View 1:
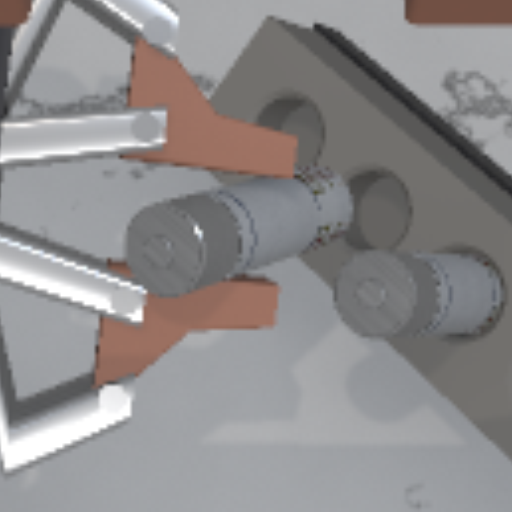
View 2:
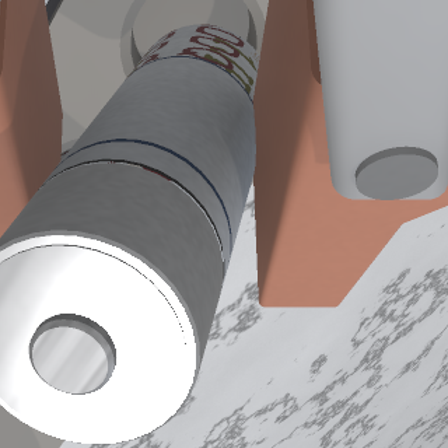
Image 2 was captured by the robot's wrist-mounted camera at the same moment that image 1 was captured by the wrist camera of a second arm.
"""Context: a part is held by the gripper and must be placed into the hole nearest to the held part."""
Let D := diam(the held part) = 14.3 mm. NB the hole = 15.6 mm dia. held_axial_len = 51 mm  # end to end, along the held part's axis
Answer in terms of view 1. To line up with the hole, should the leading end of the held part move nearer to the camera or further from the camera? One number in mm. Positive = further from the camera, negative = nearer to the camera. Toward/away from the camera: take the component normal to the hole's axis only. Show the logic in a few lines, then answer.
View 1: tip at (317, 205), hole at (367, 211)
View 2: tip at (202, 97), hole at (194, 48)
Let g be the gap along the axis, d the offset away from view 1's camera, and s the offset downward in view 1
s ≈ -0.2 mm
In view 1 it looks 9.0 mm out along the axis: 0.42 g + 0.91 d = 9.0
In view 2 it looks 4.8 mm out along the axis: 0.23 g - 0.96 d - 0.16 s = 4.8
Solving: g = 21.2 mm, d = 0.1 mm
So: -0.1
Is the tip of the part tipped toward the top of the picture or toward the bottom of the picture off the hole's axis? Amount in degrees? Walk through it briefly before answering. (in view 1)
Tip at (317, 205)
50 mm back along its center line: (162, 251)
If it were straight, that would be at (164, 187)
The difference has a component of 63.3 px toward the bottom of the picture
At about 6.77 px/mm, that's 63.3 / 6.77 = 9.4 mm
Its rear end leans asin(9.4 / 50) = 11° that way, so its tip points toward the top of the picture
So: 11 degrees up
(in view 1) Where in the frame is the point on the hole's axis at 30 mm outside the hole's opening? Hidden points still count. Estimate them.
(294, 203)
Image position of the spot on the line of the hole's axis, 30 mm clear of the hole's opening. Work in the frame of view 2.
(204, 124)
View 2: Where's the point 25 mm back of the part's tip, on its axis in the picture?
(157, 187)
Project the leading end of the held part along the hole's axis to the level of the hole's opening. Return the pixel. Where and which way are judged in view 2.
(195, 47)
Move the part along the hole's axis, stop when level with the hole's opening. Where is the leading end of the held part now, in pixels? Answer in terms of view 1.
(367, 210)
